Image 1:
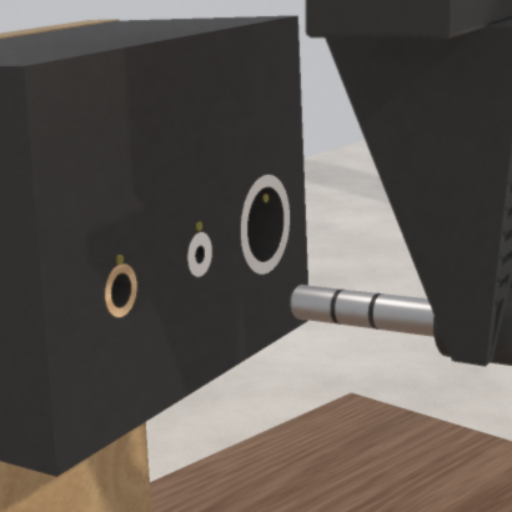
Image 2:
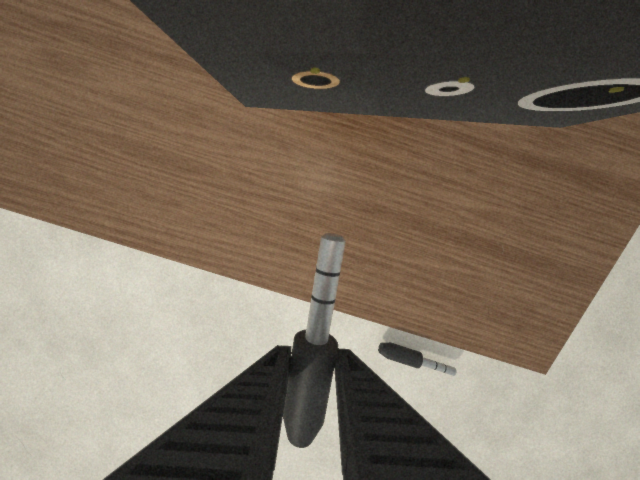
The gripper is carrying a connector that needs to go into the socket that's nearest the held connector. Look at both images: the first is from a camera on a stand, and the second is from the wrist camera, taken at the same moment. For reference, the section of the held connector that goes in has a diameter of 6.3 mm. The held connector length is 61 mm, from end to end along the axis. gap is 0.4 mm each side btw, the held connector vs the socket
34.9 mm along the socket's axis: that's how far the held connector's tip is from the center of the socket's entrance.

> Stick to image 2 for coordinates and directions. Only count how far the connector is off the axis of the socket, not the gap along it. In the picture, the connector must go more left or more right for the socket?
More left
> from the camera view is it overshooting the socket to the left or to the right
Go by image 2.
to the right
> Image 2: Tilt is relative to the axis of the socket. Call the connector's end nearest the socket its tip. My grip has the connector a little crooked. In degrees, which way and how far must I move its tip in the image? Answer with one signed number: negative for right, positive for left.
4°
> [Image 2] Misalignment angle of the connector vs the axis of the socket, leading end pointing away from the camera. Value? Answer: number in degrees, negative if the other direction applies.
2
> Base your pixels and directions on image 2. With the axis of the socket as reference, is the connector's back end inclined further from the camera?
No
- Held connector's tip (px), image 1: (296, 301)
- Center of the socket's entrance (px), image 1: (121, 290)
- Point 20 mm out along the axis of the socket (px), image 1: (207, 302)
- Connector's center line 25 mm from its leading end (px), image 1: (422, 316)
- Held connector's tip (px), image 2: (334, 235)
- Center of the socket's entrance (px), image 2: (315, 80)
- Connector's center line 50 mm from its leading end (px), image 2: (305, 402)
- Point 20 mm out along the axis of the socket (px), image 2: (309, 172)
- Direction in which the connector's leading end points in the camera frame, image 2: [0.15, -0.97, -0.20]
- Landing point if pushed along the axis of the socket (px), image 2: (348, 82)
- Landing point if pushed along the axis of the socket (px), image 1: (141, 280)
